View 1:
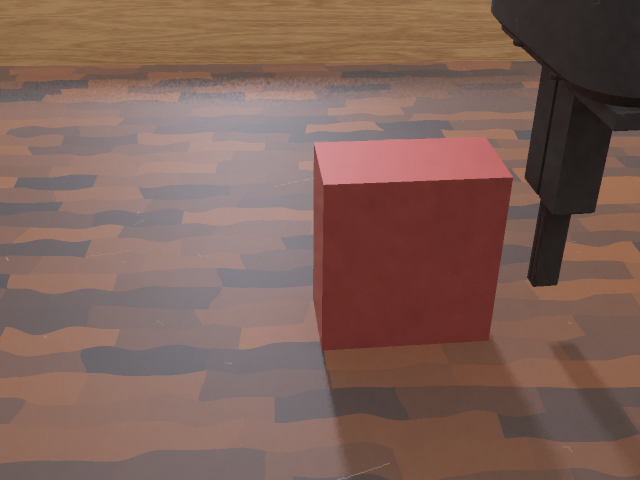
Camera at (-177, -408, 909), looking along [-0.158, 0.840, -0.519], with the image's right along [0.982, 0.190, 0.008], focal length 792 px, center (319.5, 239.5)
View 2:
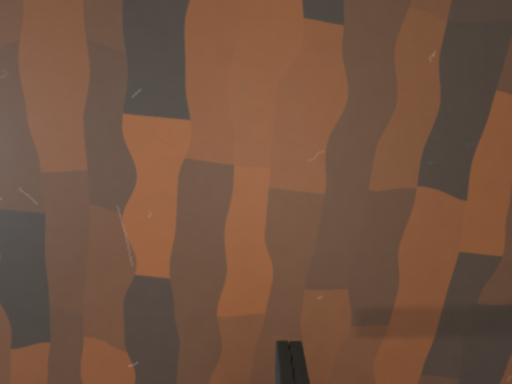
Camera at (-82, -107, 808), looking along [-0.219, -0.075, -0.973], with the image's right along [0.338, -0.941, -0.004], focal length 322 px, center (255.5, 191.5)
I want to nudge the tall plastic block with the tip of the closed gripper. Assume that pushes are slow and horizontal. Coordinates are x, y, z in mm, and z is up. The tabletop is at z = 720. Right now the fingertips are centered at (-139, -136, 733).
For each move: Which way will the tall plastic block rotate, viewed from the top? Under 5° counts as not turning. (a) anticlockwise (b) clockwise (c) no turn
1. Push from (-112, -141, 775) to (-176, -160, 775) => b
